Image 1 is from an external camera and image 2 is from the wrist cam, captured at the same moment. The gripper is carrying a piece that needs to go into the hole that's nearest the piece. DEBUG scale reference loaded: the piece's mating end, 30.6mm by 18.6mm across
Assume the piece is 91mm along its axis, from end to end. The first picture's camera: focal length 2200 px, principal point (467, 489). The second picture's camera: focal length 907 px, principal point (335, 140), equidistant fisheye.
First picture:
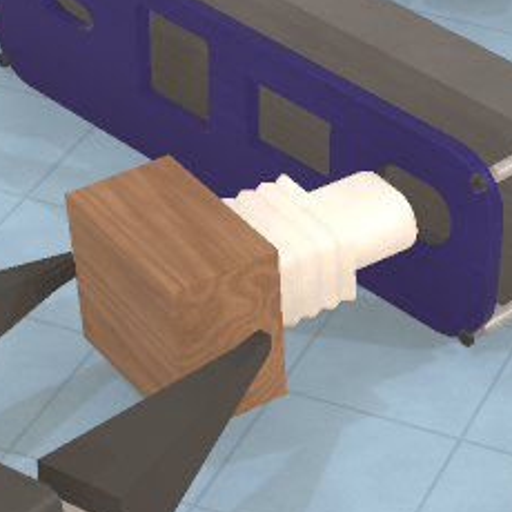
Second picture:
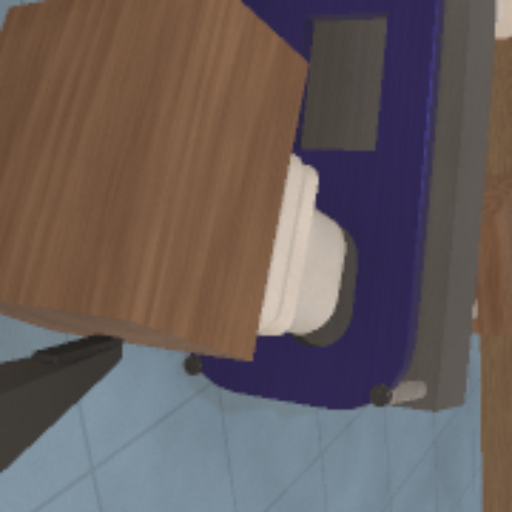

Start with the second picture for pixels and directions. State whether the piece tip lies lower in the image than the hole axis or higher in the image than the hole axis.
Higher
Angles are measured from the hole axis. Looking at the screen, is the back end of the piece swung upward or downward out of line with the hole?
upward
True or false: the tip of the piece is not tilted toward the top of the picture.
True
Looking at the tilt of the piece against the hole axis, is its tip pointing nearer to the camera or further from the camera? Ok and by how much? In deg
Nearer, 3°
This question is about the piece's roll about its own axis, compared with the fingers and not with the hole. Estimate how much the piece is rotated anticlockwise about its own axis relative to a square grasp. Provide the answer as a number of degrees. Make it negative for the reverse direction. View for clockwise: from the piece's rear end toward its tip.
+1
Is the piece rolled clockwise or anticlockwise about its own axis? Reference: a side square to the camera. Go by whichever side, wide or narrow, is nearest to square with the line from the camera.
Anticlockwise
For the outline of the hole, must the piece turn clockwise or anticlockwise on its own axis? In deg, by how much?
Clockwise, 1°
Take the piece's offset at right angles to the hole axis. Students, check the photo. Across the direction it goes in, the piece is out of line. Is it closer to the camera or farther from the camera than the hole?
Closer
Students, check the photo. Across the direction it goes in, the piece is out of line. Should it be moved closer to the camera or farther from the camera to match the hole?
Farther
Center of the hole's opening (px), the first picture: (411, 204)
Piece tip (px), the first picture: (388, 208)
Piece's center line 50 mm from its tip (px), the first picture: (248, 265)
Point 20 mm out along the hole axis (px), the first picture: (365, 230)
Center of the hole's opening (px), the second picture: (318, 283)
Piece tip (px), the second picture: (309, 275)
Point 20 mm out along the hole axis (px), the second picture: (280, 279)
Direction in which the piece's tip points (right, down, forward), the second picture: [0.45, 0.37, 0.81]
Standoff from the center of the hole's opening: 8 mm
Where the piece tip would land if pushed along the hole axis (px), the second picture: (324, 277)
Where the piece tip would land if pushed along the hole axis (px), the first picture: (406, 198)
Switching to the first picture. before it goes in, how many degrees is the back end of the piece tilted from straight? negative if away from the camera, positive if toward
-10°
